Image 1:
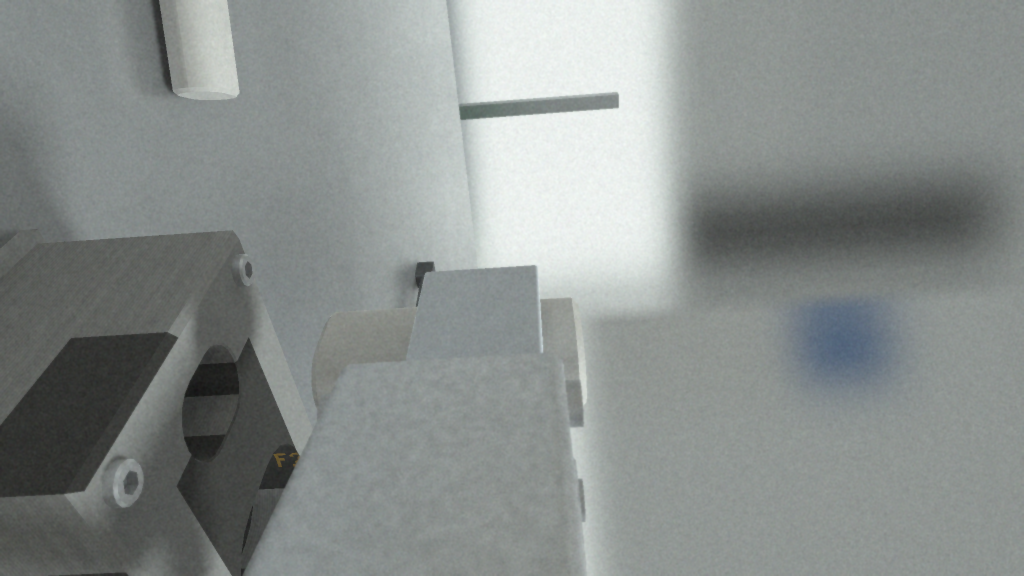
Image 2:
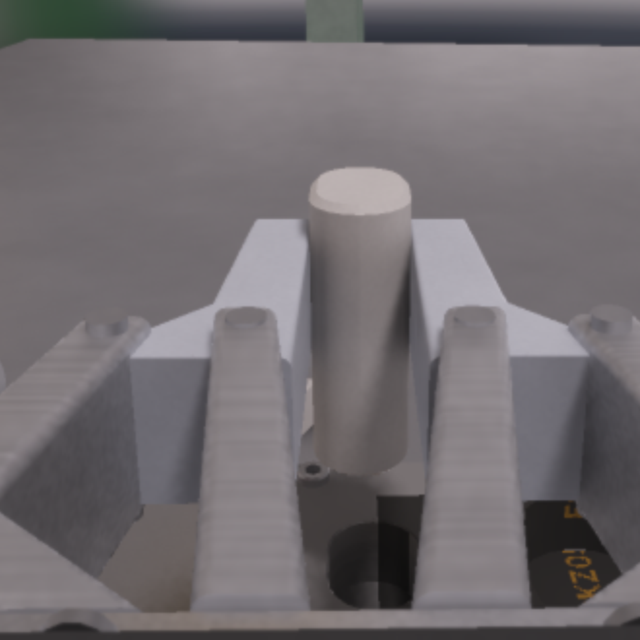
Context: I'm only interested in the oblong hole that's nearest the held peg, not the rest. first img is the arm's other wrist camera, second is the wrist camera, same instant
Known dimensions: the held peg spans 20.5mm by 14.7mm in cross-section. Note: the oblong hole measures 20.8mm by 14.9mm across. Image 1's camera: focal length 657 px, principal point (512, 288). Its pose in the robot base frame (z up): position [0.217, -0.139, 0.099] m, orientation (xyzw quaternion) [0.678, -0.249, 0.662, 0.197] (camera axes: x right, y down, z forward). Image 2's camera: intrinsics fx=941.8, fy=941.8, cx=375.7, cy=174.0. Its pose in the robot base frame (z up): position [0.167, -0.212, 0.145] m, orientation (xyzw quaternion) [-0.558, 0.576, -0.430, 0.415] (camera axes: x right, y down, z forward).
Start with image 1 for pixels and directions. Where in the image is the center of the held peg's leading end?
(328, 366)

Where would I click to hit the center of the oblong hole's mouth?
(214, 400)

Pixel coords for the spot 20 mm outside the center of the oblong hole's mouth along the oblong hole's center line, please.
(331, 394)

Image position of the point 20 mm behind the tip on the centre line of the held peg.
(445, 359)

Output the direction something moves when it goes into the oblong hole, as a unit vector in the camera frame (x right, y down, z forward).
[-1.00, 0.06, 0.04]

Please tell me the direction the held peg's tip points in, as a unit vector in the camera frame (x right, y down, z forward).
[-1.00, 0.06, 0.04]

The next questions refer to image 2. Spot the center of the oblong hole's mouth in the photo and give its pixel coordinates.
(374, 561)

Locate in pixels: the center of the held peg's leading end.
(360, 442)

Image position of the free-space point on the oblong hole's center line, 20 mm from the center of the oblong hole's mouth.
(375, 452)

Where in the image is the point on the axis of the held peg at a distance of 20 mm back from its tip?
(360, 327)

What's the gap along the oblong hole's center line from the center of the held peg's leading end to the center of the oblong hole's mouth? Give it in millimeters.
19 mm

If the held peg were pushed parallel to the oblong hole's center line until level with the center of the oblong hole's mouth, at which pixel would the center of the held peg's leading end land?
(361, 543)

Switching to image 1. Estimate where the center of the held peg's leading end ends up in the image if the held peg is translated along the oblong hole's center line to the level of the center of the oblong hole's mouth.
(219, 372)

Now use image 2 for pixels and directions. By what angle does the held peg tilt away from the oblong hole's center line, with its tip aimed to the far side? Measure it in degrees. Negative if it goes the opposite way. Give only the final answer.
0

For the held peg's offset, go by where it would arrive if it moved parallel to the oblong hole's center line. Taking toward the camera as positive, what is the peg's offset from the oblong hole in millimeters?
-4 mm

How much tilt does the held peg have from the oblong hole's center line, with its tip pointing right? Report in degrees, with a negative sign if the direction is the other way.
0

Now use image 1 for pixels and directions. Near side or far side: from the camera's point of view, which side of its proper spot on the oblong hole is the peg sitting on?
Far side

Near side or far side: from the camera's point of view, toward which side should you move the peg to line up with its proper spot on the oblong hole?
Near side

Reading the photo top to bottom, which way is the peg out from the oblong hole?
Toward the top

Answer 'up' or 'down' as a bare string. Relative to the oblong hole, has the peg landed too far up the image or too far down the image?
up

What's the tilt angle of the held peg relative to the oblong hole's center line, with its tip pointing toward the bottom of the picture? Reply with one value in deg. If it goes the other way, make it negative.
0
